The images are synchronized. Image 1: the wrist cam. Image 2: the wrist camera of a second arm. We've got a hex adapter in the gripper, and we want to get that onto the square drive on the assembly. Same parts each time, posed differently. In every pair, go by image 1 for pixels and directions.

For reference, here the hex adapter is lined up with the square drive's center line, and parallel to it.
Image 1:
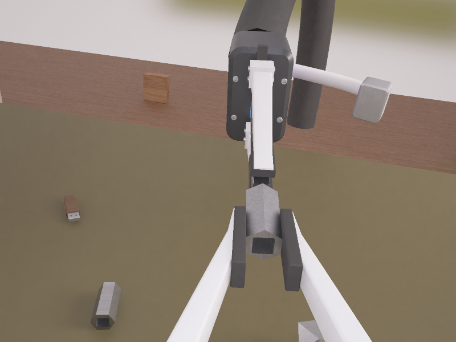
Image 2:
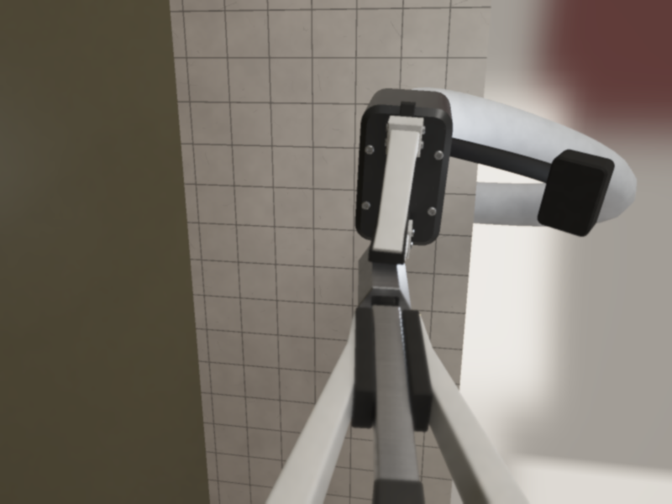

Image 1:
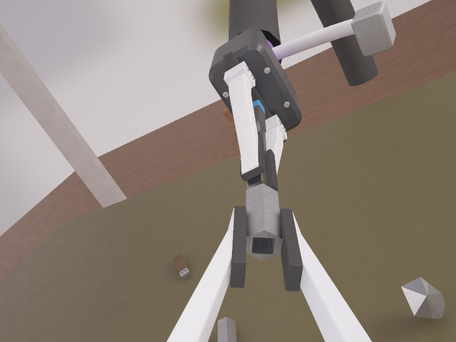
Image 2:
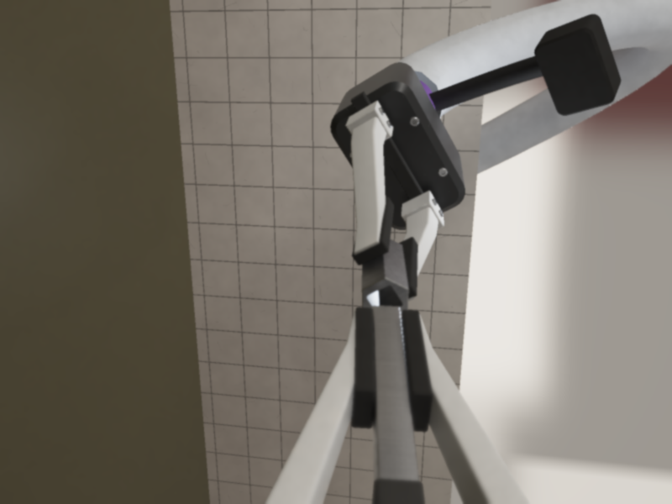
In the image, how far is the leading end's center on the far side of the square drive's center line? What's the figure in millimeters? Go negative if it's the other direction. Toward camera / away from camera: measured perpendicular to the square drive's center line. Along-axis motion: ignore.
-0.9

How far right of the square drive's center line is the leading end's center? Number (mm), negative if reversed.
1.4

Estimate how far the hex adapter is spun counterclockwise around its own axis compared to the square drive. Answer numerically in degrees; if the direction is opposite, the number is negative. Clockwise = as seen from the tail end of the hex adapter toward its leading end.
-34.2

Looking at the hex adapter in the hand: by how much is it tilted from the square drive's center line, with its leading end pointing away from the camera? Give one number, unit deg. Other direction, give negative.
0.0
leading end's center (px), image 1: [261, 197]
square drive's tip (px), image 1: [258, 189]
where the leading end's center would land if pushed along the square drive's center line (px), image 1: [260, 188]
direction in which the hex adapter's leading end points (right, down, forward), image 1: [0.05, -0.54, 0.84]
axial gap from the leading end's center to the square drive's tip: 8.5 mm

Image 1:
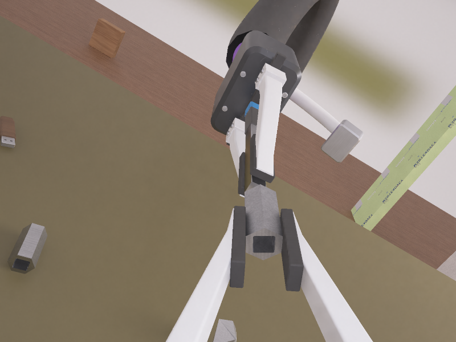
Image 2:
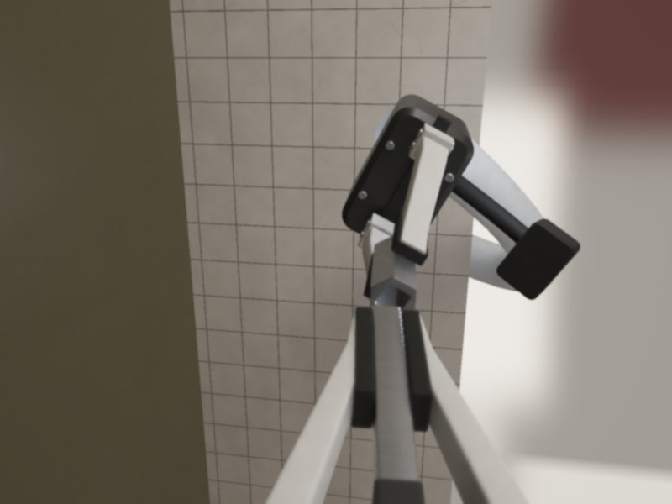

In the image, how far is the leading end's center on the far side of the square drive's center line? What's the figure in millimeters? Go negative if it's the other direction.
-2.2

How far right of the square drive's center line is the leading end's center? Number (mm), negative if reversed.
2.5

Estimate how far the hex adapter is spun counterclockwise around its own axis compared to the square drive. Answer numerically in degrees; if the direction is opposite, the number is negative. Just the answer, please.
27.3

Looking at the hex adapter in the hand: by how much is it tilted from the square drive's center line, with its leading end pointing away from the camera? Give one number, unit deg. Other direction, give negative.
2.7
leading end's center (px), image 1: [259, 198]
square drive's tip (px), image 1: [255, 190]
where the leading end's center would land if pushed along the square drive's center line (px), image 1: [259, 187]
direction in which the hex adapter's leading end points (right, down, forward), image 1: [0.02, -0.50, 0.87]
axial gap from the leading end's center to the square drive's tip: 10.6 mm

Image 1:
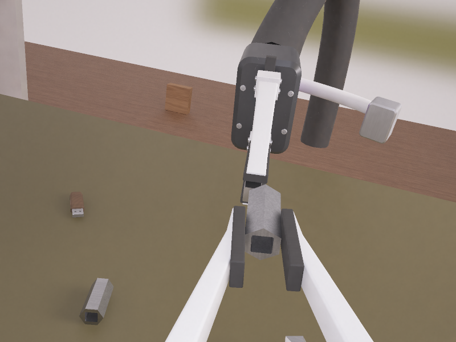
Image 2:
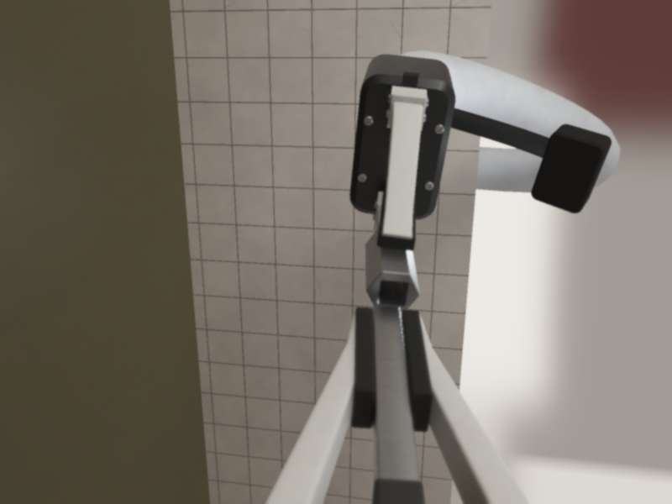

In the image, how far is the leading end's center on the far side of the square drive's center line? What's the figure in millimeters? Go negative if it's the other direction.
-2.2

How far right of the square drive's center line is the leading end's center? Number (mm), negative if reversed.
6.9

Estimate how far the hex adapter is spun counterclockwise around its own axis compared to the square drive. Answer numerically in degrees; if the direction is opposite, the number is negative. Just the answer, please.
2.5

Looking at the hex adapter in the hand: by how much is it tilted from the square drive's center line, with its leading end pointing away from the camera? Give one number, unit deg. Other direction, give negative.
-0.3
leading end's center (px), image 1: [264, 198]
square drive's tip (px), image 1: [251, 195]
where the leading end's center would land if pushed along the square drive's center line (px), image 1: [264, 193]
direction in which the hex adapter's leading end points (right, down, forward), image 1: [0.11, -0.51, 0.86]
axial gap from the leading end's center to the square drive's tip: 5.3 mm
